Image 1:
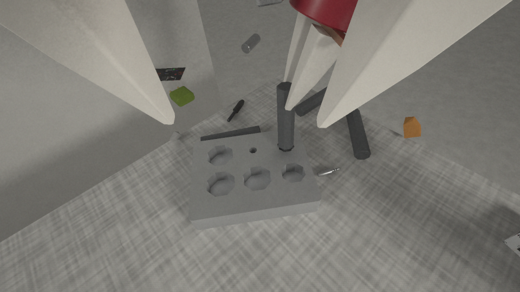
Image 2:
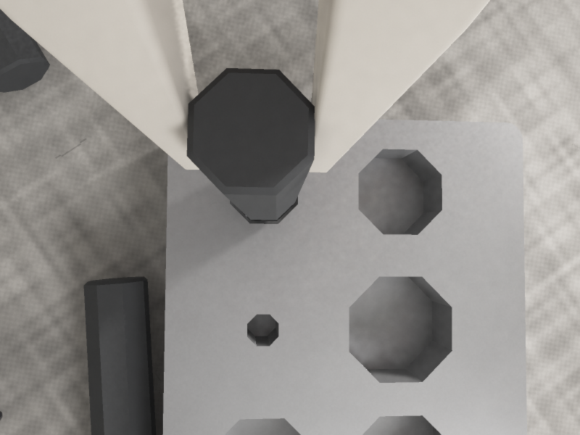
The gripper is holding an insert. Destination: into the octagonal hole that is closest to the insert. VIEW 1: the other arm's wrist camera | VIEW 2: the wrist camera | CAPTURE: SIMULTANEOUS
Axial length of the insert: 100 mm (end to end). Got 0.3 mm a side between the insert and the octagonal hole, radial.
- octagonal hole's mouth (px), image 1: (285, 145)
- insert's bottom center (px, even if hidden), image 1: (285, 144)
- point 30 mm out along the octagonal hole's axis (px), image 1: (286, 131)
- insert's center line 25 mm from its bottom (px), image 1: (285, 132)
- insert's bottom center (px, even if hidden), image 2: (264, 189)
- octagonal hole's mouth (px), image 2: (264, 189)
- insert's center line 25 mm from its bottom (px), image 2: (262, 181)
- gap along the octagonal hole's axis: 1.7 mm
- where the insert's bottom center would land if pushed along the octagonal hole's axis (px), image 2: (264, 189)
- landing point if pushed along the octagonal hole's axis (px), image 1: (285, 145)
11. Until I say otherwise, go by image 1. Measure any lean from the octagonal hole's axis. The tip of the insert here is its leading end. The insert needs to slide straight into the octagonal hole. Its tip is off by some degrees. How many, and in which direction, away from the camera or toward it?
3 degrees, toward the camera.
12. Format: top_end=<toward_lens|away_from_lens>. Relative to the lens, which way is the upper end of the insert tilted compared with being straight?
top_end=away_from_lens
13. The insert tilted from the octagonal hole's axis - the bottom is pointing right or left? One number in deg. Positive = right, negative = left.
1
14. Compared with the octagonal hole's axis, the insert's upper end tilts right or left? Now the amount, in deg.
1° left
